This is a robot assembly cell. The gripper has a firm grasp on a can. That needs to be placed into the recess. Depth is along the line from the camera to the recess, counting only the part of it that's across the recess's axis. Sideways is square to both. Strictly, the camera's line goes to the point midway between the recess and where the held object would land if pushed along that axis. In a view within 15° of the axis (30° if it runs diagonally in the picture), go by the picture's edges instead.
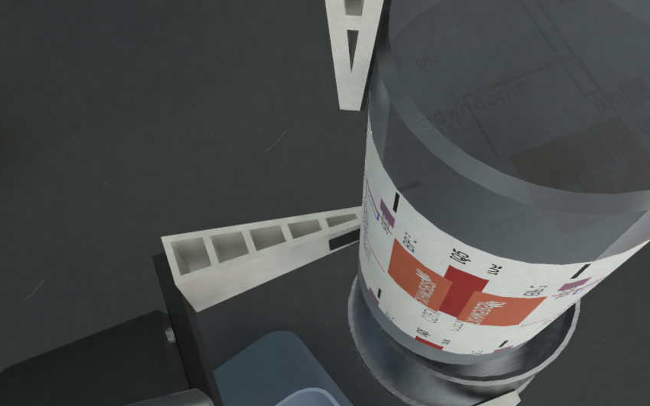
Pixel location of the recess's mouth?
(469, 276)

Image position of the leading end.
(454, 269)

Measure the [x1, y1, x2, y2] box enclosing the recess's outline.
[370, 192, 569, 374]

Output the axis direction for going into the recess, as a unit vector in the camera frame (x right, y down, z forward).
[0.00, 0.47, 0.89]

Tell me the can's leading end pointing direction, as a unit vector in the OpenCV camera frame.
[0.06, 0.39, 0.92]

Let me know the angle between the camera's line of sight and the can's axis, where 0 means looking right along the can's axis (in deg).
21°

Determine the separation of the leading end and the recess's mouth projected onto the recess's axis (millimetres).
5.9 mm

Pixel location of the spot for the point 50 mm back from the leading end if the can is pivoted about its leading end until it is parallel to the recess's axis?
(502, 180)

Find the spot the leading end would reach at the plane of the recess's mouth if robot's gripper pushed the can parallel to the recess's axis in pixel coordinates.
(450, 277)

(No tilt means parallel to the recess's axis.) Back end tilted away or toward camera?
toward

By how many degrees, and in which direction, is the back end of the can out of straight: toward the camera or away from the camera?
6°, toward the camera

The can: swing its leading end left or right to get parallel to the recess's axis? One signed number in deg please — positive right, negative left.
0

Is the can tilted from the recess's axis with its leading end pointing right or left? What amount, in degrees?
0°

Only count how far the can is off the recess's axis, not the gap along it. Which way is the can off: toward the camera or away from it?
Toward the camera, 3.3 mm.
